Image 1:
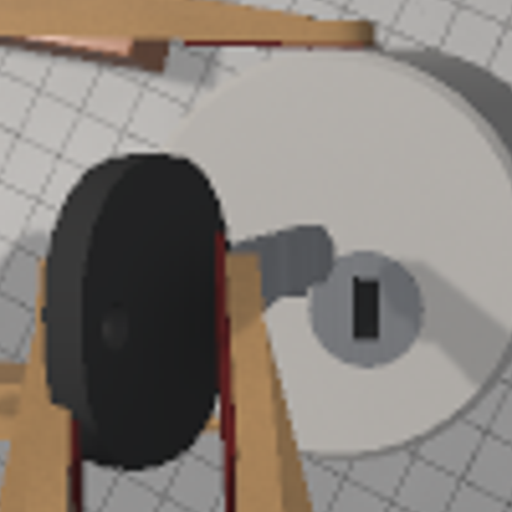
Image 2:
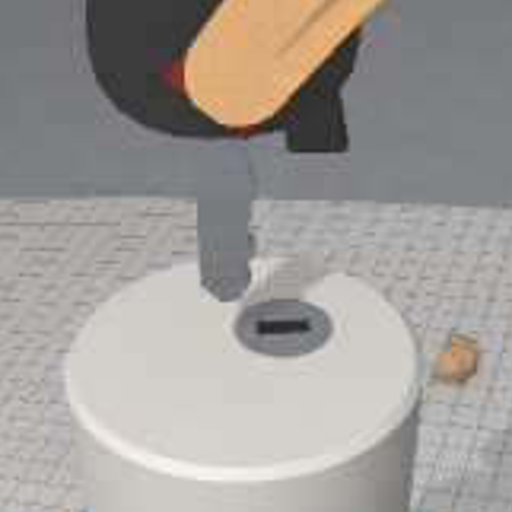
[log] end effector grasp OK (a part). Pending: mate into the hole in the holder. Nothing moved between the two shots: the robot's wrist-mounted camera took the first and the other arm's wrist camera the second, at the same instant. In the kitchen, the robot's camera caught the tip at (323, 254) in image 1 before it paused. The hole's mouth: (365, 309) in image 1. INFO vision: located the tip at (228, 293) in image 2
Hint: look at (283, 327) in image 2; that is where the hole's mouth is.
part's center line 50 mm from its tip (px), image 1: (70, 333)
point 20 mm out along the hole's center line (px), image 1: (325, 339)
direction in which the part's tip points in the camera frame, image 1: [0.52, -0.10, 0.85]
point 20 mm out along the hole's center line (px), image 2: (281, 189)
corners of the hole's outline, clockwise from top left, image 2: (255, 322), (309, 319), (311, 332), (257, 335)
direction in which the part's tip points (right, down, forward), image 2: [0.03, 0.55, 0.83]
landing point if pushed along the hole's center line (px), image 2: (230, 344)
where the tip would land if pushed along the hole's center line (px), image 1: (339, 246)

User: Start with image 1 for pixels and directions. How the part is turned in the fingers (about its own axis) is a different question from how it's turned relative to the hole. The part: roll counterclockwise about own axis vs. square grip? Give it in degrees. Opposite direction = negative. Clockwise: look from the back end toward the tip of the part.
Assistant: 0

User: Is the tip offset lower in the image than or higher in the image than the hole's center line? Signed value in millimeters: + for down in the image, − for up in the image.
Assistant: -7

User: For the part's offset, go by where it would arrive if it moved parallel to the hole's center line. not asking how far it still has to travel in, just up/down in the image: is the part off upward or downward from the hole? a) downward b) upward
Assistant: b

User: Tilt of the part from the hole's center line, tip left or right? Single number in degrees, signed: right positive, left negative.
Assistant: 11

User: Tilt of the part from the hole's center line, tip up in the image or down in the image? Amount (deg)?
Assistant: up, 1 degree

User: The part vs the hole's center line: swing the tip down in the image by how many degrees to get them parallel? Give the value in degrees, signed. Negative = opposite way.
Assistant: 1
